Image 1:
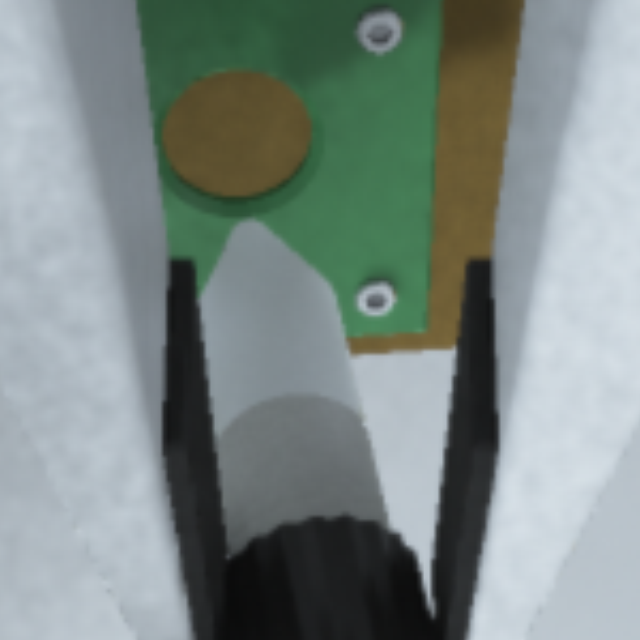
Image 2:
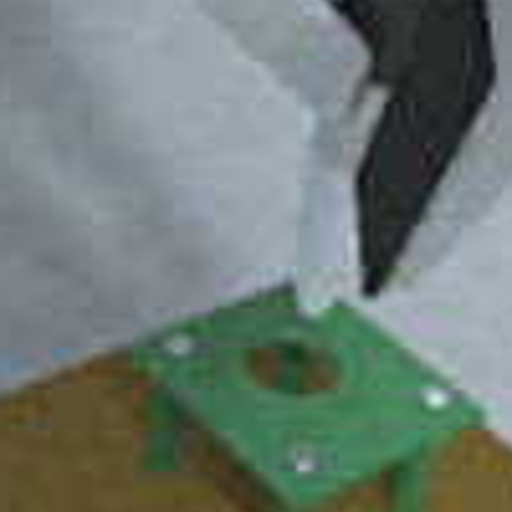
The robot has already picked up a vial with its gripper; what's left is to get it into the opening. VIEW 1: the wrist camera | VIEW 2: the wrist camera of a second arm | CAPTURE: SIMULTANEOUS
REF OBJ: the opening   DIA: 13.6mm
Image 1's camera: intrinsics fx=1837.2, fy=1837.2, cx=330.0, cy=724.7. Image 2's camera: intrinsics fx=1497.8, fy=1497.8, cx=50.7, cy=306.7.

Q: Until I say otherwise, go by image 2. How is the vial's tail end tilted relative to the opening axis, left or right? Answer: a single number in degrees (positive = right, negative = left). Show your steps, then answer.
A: Tip at (310, 311)
30 mm back along its center line: (361, 133)
If it were straight, that would be at (347, 132)
The difference has a component of 14.5 px right
At about 7.69 px/mm, that's 14.5 / 7.69 = 1.9 mm
Its tail end leans asin(1.9 / 30) = 4° that way, so its tip points left
So: 4
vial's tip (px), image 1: (249, 234)
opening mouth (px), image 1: (238, 144)
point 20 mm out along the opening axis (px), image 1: (254, 282)
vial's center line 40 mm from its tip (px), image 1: (316, 575)
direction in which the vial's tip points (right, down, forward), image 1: [-0.15, -0.79, 0.59]
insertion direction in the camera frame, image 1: [-0.10, -0.77, 0.63]
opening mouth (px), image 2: (290, 361)
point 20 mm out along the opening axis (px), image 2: (311, 253)
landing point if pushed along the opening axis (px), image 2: (298, 368)
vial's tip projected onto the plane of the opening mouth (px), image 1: (240, 161)
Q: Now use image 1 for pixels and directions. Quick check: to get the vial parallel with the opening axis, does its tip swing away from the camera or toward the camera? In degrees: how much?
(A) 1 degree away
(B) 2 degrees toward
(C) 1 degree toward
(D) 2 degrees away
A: D
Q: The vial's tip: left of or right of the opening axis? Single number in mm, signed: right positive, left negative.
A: 0.0
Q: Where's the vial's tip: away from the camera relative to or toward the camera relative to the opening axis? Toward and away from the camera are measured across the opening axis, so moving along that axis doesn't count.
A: away
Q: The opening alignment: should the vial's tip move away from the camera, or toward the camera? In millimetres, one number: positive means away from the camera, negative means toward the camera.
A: -1.8
